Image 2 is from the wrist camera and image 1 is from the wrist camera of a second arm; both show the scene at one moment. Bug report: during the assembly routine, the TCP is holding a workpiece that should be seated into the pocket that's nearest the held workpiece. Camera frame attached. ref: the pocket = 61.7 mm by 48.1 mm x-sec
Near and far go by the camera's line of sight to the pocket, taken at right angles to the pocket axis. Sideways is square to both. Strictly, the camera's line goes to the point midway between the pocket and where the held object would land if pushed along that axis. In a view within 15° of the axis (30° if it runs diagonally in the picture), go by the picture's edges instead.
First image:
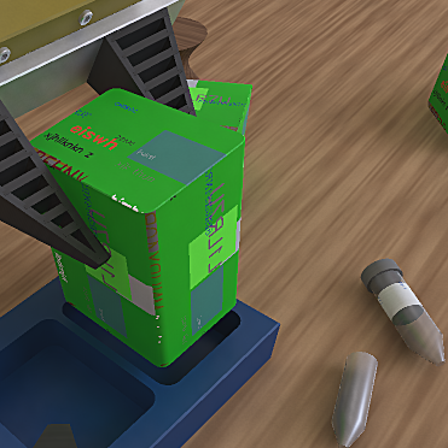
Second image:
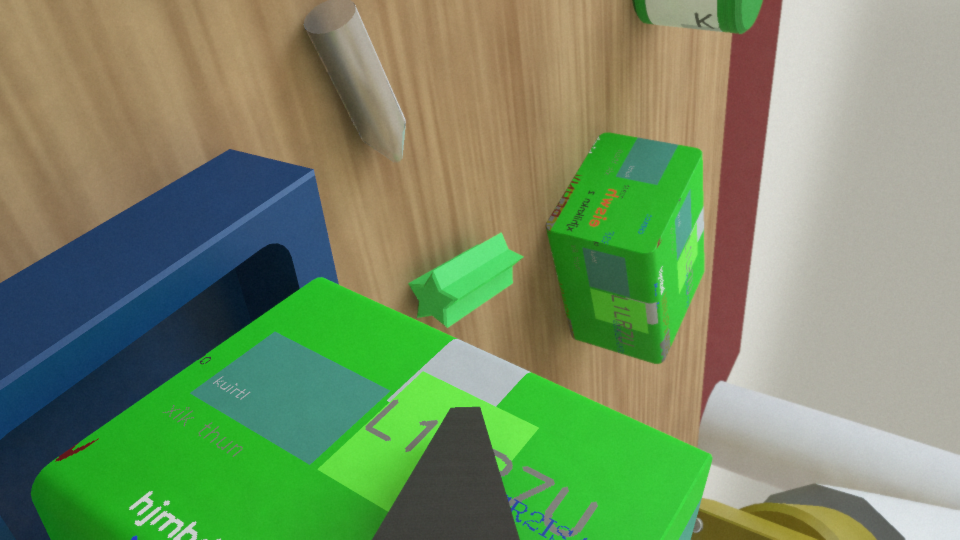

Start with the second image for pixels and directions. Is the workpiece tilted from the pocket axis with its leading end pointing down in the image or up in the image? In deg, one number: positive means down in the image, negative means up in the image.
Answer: -5
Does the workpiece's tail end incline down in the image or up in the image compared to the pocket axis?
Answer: Down
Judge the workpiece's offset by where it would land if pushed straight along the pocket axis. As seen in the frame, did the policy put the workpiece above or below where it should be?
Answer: Below
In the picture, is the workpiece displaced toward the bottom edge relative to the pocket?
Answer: Yes
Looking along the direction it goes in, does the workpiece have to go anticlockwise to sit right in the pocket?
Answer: Yes
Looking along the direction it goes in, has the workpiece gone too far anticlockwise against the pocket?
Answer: No
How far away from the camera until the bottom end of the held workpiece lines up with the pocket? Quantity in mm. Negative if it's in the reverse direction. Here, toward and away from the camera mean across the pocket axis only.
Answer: 0.4
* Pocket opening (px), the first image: [149, 314]
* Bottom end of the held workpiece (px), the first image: [147, 299]
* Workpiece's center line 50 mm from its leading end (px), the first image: [135, 200]
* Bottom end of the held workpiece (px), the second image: [222, 454]
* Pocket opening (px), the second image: [195, 434]
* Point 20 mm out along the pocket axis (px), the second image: [280, 475]
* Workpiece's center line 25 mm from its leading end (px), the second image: [333, 524]
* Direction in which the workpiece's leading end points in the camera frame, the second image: [-0.83, -0.34, 0.44]
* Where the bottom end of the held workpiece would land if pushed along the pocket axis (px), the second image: [190, 439]
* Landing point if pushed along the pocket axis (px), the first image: [147, 312]
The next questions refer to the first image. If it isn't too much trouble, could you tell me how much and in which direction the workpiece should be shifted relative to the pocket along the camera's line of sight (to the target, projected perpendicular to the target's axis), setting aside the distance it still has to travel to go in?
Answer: 0.6 mm toward the camera
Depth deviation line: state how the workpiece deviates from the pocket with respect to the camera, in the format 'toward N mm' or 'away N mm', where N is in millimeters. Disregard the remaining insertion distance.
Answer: away 0.6 mm
